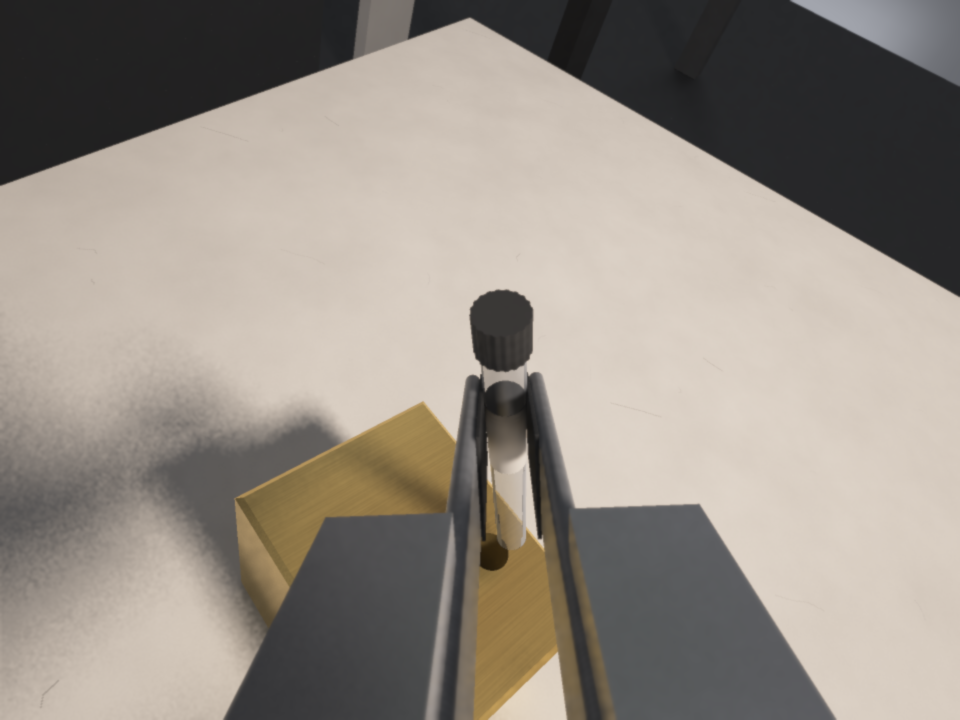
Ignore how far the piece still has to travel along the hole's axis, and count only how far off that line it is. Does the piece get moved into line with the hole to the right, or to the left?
left
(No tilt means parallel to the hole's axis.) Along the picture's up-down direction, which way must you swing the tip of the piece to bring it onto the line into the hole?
Downward
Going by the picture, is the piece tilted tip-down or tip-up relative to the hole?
tip-up
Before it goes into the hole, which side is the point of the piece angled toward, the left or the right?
It's angled toward the right.
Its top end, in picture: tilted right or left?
left
